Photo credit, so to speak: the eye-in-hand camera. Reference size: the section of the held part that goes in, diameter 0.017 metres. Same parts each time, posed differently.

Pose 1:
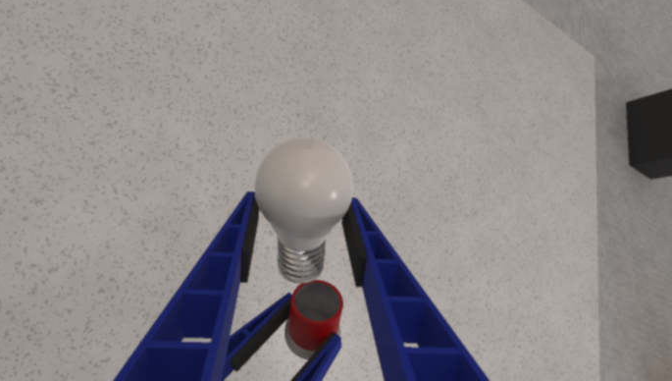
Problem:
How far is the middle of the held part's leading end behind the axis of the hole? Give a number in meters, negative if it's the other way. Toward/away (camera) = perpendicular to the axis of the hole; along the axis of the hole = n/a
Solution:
-0.007
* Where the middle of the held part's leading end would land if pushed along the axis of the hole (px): (295, 313)
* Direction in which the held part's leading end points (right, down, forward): [-0.07, 0.84, 0.54]

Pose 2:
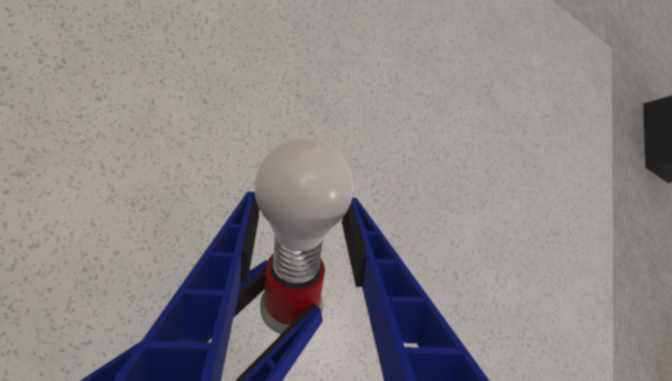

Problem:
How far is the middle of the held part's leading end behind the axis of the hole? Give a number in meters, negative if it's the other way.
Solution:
0.000
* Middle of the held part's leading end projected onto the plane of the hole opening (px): (295, 268)
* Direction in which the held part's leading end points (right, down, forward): [-0.11, 0.84, 0.54]

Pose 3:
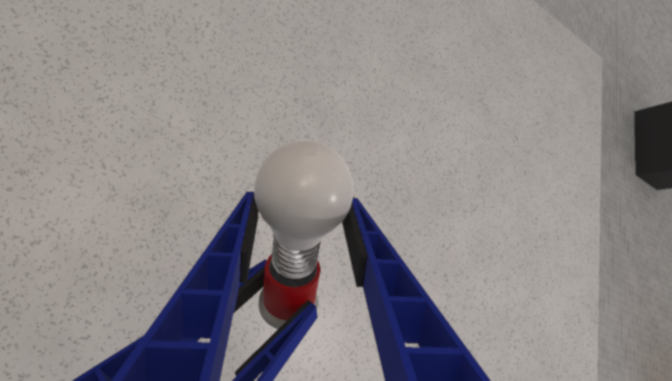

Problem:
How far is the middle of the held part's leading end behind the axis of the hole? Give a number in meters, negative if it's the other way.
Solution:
-0.005
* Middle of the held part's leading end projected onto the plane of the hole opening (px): (291, 277)
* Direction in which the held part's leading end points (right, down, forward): [-0.13, 0.78, 0.62]

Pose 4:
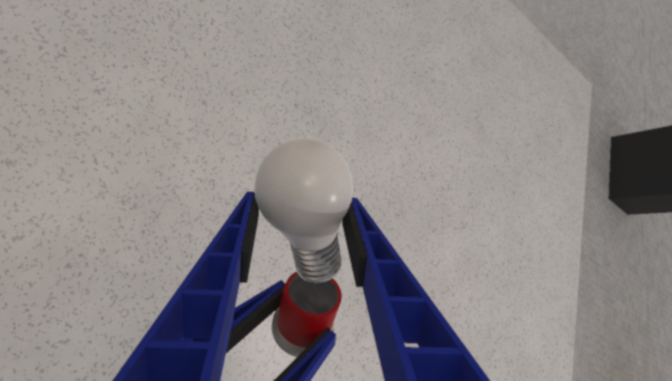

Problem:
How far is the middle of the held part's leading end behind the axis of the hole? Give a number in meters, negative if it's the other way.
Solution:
+0.003
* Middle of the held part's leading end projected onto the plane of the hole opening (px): (313, 284)
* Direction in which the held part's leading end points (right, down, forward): [0.12, 0.83, 0.54]

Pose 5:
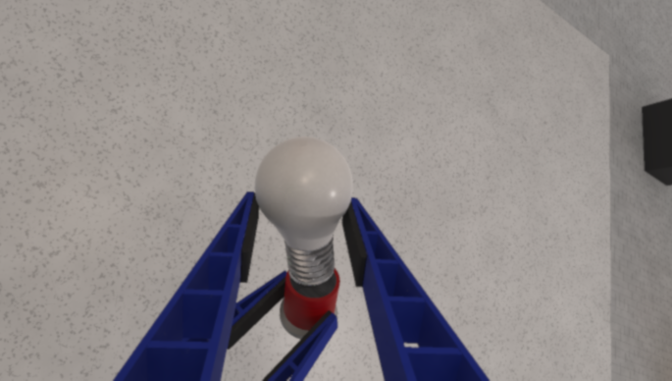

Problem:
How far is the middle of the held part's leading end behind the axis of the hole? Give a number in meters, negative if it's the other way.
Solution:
-0.009
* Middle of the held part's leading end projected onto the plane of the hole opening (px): (307, 296)
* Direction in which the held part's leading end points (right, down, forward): [0.05, 0.87, 0.50]
